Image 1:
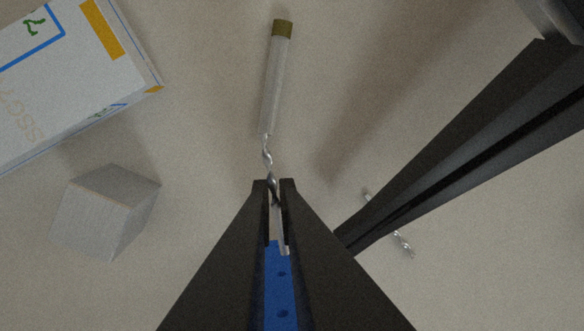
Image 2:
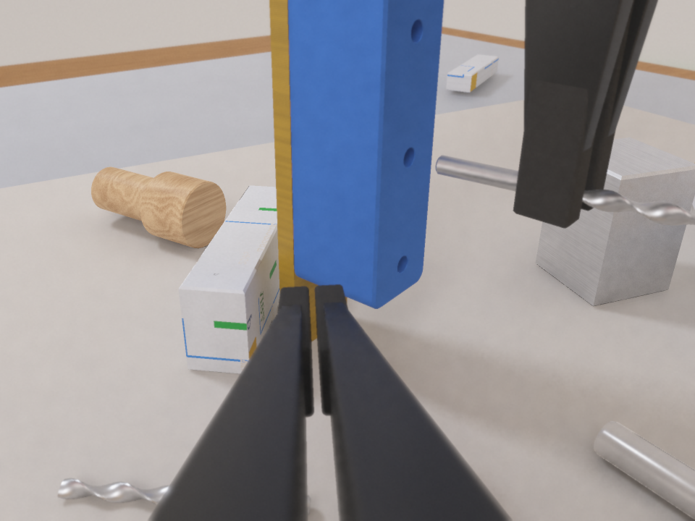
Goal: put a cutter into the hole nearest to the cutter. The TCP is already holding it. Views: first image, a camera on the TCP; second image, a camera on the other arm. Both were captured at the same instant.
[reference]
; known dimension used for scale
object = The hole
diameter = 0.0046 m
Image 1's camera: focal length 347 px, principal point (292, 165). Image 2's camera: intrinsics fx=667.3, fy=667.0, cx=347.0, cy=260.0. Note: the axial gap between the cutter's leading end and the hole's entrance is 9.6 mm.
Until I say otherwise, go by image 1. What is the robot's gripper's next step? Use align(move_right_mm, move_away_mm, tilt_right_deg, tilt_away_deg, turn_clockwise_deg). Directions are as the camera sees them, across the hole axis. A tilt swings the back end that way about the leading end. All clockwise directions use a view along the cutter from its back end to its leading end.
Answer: align(-2.8, 1.5, 5, 0, 0)
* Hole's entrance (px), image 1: (281, 273)
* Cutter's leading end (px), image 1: (285, 254)
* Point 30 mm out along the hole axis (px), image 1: (274, 208)
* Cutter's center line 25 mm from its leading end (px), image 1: (275, 199)
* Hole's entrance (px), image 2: (409, 157)
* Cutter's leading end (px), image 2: (438, 164)
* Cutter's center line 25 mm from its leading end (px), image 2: (550, 188)
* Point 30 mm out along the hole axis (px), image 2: (529, 188)
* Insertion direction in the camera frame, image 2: [-0.79, -0.30, 0.54]
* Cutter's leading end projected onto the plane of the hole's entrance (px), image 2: (402, 155)
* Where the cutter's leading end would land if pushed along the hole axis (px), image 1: (287, 274)

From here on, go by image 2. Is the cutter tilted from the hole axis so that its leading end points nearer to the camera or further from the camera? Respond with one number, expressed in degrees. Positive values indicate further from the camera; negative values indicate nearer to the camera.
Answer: -5
